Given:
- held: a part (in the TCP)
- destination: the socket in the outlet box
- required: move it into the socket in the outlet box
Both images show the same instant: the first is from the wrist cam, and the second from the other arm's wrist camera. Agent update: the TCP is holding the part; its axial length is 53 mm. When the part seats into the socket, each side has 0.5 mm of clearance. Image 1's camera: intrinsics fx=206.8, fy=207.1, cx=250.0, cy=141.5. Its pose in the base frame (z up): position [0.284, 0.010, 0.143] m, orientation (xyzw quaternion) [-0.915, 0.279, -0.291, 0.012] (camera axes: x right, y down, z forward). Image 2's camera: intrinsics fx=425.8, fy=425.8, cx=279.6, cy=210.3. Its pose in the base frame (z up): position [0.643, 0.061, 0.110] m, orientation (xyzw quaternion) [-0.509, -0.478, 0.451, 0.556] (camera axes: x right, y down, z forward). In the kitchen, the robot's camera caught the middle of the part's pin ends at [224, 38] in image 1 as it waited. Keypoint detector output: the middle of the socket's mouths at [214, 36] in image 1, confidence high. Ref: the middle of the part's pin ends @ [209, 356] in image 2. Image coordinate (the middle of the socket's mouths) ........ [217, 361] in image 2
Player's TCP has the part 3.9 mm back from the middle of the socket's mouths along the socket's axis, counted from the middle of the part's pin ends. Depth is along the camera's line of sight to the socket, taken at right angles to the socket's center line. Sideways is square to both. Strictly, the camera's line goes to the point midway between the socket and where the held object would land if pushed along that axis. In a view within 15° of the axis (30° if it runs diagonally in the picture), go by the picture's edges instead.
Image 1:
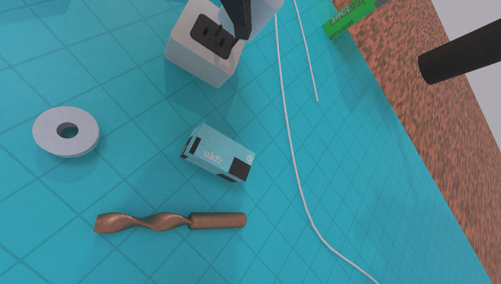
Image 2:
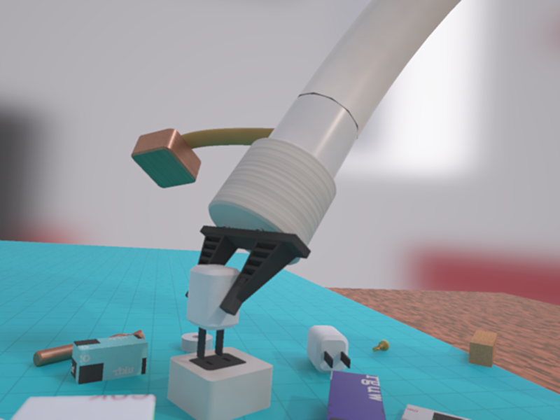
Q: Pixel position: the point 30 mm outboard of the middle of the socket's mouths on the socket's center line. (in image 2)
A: [221, 311]
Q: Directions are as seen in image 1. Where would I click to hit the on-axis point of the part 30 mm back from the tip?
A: [246, 7]
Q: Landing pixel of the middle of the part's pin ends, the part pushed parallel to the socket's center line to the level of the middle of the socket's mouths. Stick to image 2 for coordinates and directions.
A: [209, 363]
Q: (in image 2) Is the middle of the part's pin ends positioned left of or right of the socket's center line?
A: Left
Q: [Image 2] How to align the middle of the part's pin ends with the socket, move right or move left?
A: Right
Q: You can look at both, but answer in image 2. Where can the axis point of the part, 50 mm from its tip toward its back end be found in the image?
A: [215, 272]
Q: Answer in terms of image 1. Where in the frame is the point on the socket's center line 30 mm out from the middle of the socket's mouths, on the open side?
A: [233, 5]
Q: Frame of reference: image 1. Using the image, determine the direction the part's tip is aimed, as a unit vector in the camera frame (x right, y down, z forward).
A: [-0.52, 0.18, 0.83]
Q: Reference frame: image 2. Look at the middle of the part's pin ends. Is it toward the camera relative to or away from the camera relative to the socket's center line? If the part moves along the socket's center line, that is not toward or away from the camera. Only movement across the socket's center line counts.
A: Toward
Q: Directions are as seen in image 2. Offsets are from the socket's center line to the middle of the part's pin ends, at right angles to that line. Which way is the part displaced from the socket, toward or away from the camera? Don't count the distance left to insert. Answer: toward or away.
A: toward
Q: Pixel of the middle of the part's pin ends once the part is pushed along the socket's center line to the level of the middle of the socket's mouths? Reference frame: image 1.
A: [222, 42]
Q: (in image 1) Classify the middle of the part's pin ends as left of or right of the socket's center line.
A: Right
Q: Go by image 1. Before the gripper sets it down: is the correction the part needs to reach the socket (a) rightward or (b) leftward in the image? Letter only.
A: b
